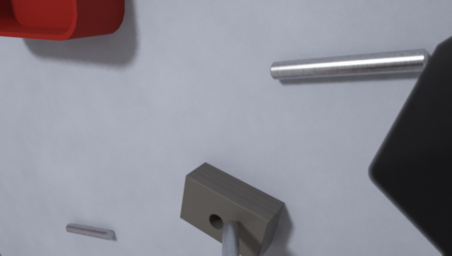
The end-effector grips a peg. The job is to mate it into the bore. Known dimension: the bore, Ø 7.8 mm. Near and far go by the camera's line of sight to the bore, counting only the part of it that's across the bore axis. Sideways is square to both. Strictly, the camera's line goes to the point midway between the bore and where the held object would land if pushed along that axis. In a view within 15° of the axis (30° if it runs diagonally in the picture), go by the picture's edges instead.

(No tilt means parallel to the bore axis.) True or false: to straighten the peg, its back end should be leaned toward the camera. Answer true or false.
false

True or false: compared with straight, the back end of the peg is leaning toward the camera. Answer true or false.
true

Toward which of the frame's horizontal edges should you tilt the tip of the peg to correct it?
Toward the bottom edge

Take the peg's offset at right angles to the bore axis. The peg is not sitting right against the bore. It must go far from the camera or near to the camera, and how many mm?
Far from the camera, by 8.6 mm.
